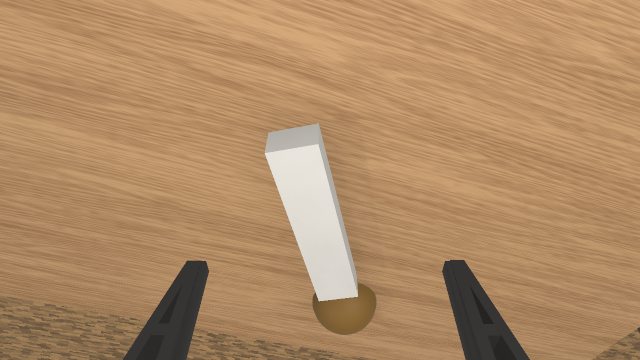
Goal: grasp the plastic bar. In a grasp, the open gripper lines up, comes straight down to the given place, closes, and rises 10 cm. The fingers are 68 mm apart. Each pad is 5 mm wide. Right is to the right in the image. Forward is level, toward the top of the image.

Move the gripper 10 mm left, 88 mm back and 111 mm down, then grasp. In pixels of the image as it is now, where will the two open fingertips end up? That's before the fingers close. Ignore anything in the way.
(253, 213) and (362, 213)

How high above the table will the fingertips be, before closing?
10 mm

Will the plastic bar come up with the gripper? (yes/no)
yes

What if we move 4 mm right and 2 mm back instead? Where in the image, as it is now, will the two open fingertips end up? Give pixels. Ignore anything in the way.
(223, 270) and (455, 270)

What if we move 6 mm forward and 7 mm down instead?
(209, 233) and (442, 233)

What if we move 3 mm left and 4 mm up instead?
(193, 278) and (435, 278)

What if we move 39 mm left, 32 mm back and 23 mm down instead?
(133, 271) and (311, 271)

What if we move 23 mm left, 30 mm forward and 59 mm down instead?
(164, 76) and (357, 75)

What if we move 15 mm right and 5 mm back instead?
(261, 277) and (490, 277)
